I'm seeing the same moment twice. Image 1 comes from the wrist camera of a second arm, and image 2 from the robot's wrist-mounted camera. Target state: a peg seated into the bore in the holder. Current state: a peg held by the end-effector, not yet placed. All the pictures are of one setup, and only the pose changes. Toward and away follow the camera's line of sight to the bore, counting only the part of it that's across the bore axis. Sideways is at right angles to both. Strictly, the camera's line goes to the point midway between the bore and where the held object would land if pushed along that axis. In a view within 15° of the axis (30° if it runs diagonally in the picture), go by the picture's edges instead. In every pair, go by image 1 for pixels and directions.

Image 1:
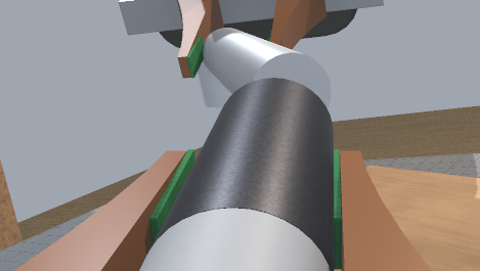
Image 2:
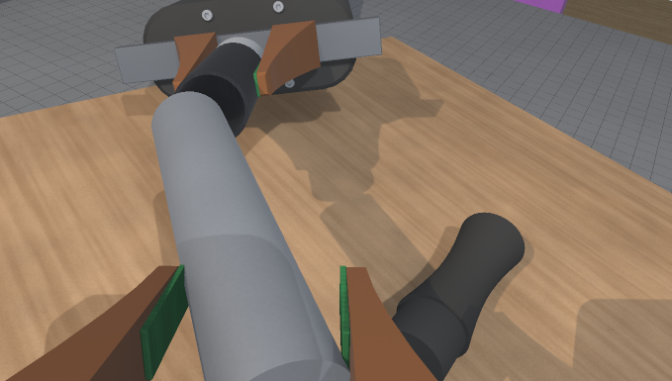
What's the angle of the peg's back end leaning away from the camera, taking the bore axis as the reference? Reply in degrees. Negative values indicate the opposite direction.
14
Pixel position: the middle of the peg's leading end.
(291, 94)
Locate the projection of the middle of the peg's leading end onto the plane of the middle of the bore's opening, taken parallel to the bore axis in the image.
(284, 127)

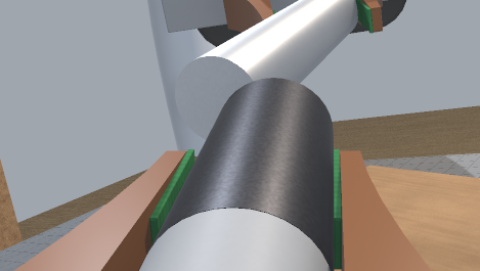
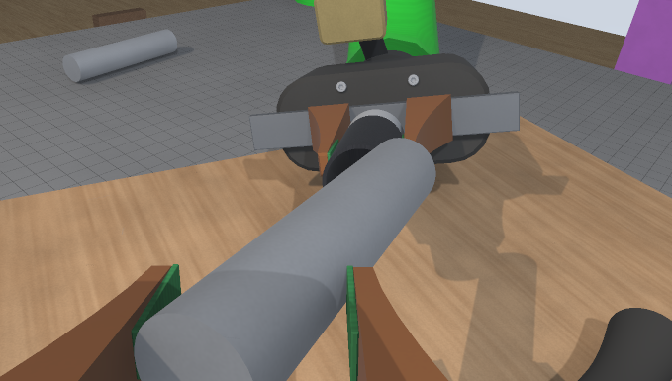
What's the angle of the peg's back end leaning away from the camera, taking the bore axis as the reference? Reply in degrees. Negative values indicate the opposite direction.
-6
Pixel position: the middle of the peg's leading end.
(217, 101)
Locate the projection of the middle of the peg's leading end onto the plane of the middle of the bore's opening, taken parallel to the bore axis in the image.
(210, 112)
